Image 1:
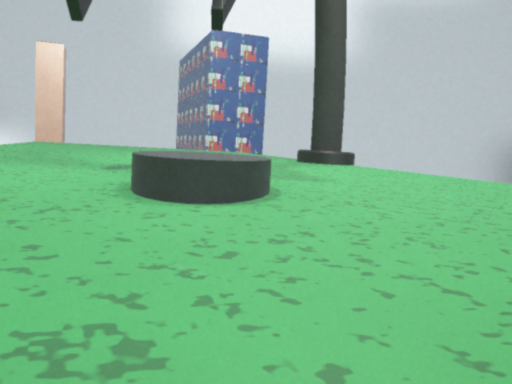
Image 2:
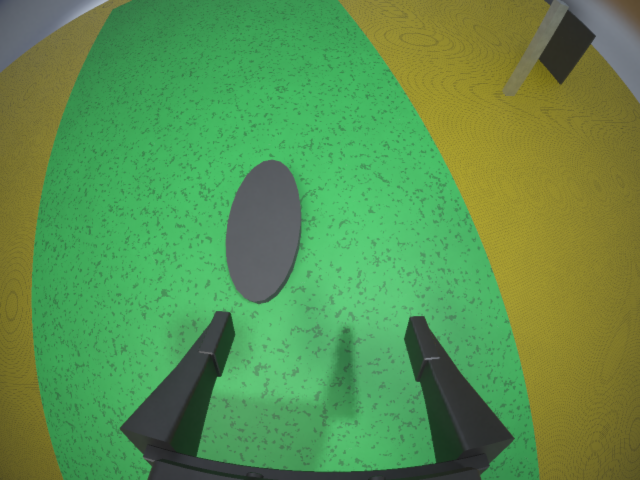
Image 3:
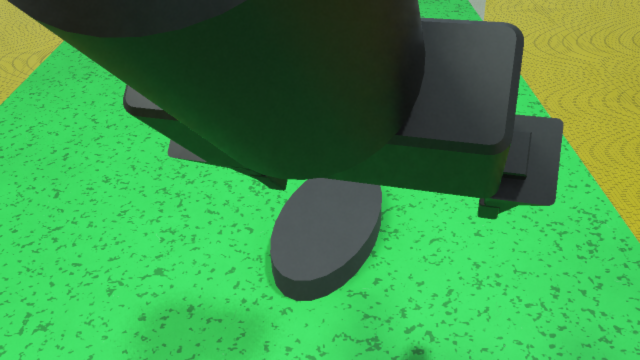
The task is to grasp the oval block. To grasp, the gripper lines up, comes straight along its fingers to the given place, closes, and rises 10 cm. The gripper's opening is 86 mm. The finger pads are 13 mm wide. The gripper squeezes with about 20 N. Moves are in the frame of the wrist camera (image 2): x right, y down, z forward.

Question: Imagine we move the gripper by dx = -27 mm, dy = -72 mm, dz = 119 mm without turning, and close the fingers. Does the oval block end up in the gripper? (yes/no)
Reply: no

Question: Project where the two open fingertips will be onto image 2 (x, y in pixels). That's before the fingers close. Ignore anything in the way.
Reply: [241, 206] and [338, 207]

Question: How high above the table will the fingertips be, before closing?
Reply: 15 mm
